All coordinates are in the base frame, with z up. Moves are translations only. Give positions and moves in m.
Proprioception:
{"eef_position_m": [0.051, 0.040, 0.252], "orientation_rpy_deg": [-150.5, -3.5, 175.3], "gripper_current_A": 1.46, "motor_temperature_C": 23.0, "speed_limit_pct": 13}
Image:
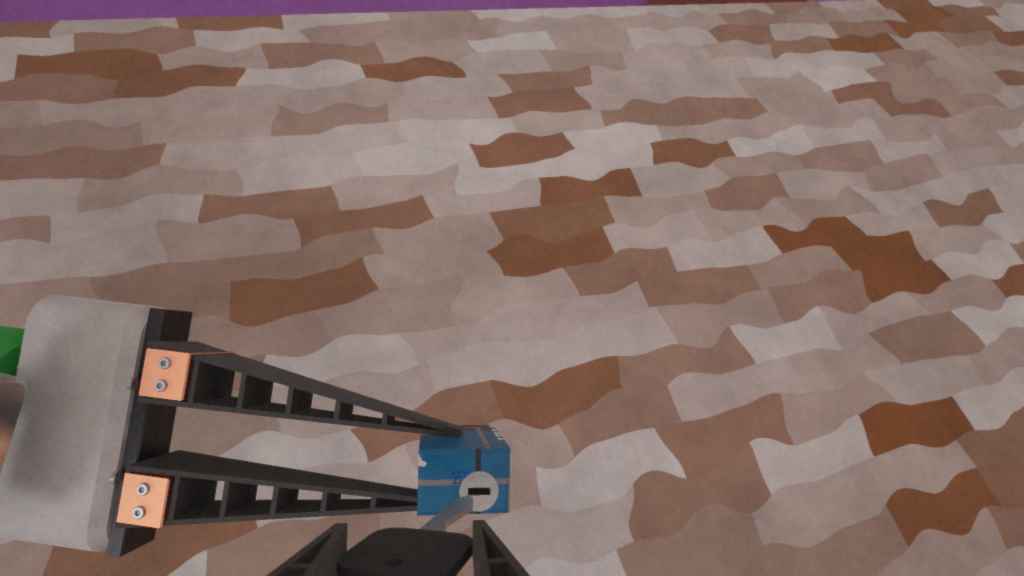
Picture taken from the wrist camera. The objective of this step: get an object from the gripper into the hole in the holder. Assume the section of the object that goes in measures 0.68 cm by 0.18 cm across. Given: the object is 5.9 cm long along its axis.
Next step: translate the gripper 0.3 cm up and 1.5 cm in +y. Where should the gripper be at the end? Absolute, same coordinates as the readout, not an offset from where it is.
[0.051, 0.055, 0.255]
